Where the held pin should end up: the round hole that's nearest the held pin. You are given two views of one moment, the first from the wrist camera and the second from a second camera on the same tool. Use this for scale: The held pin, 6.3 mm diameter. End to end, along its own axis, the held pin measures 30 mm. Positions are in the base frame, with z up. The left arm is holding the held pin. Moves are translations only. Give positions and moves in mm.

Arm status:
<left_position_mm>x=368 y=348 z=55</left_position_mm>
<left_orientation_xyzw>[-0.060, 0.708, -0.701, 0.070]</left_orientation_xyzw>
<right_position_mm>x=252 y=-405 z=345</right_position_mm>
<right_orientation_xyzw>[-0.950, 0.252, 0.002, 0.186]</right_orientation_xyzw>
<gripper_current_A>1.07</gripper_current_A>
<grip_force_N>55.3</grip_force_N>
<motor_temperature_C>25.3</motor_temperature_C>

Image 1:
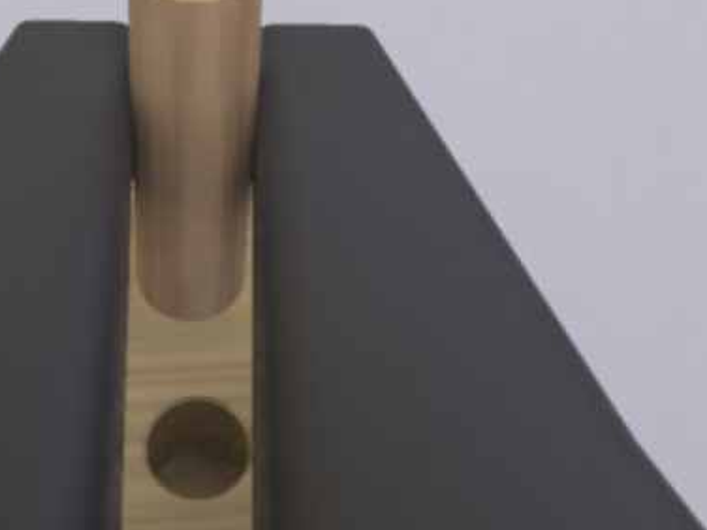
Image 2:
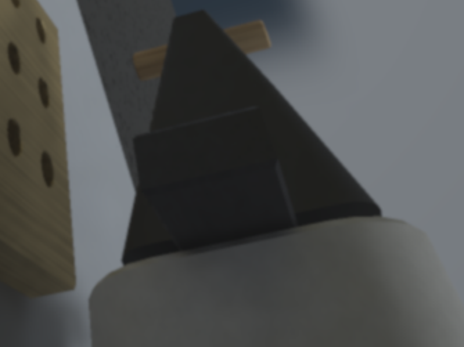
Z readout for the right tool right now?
345
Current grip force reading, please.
55.3 N
